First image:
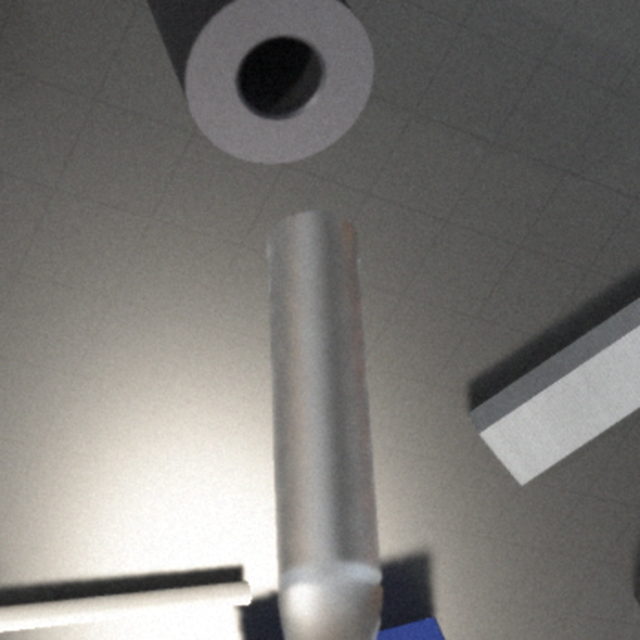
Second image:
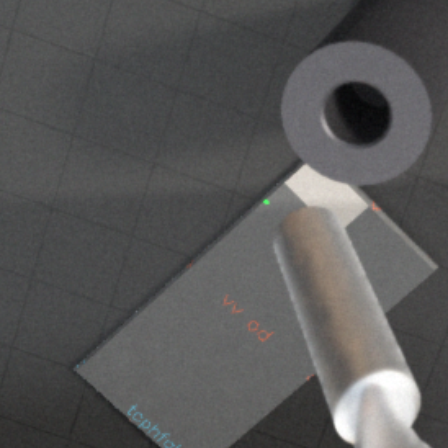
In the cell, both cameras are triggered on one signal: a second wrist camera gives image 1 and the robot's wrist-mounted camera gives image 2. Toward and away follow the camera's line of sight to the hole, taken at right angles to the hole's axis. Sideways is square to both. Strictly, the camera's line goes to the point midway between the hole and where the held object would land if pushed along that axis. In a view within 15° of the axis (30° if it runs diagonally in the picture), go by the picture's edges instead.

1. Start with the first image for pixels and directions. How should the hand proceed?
Tilt the grasped part's rear end 19.1 degrees right and 17.8 degrees toward the camera, pivoting on its leading end. Move the grasped part 4 mm right and 2 mm away from the camera. Then push it straight in.
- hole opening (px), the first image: [281, 78]
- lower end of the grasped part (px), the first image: [312, 231]
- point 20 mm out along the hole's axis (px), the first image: [334, 176]
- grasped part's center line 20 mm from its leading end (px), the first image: [323, 456]
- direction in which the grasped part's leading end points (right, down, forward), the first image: [-0.08, -0.84, 0.53]
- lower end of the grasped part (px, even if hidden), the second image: [307, 233]
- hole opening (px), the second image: [356, 114]
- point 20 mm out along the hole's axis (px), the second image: [319, 170]
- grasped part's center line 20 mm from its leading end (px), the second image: [351, 344]
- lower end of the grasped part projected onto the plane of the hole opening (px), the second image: [361, 144]
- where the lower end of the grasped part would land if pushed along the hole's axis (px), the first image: [241, 82]
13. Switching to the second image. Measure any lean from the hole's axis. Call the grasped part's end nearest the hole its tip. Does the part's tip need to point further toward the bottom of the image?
Yes
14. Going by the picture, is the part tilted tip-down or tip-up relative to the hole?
tip-up
